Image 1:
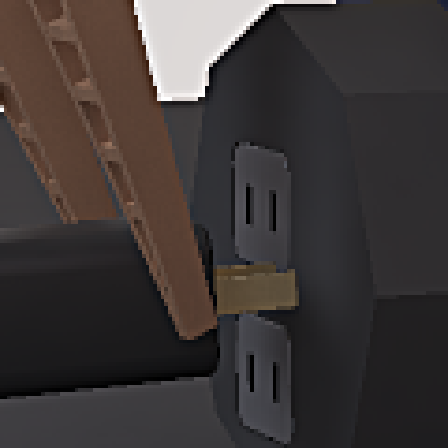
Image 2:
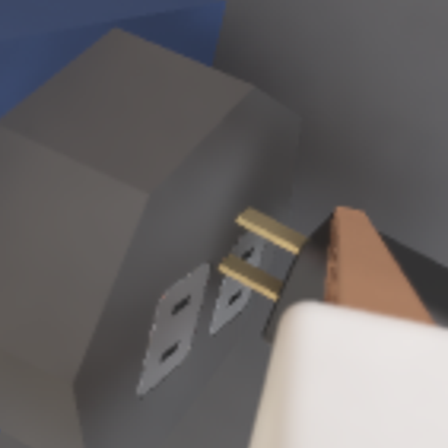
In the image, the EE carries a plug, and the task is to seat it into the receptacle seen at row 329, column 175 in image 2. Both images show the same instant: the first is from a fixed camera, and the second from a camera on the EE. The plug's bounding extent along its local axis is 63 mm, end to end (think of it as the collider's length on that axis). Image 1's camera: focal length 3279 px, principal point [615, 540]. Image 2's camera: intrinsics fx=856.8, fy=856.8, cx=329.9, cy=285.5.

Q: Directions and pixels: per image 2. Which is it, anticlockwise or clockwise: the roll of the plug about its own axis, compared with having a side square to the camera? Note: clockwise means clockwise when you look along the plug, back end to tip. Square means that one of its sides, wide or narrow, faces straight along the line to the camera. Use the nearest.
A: anticlockwise
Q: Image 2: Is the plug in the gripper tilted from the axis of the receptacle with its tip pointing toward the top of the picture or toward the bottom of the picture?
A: up
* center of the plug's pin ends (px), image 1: [286, 284]
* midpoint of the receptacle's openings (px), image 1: [260, 208]
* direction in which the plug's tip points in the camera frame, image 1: [0.93, -0.13, 0.35]
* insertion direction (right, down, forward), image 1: [0.89, -0.09, 0.45]
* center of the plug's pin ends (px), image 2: [232, 237]
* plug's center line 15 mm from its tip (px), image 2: [292, 269]
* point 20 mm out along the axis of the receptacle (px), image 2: [254, 368]
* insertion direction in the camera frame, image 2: [-0.89, -0.41, 0.20]
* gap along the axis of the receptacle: 3.1 mm
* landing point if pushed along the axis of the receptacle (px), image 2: [220, 232]
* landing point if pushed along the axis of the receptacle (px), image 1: [302, 283]
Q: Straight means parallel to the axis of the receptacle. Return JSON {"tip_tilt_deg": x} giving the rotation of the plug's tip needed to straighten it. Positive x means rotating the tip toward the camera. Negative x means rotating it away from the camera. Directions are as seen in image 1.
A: {"tip_tilt_deg": -6}
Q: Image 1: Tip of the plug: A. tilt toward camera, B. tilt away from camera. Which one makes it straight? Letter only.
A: B
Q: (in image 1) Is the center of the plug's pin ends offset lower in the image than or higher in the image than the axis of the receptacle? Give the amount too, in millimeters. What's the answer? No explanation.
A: lower, 14.3 mm
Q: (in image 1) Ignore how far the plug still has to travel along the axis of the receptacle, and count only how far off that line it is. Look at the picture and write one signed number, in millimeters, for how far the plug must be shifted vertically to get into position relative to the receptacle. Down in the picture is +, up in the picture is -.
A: -14.3 mm
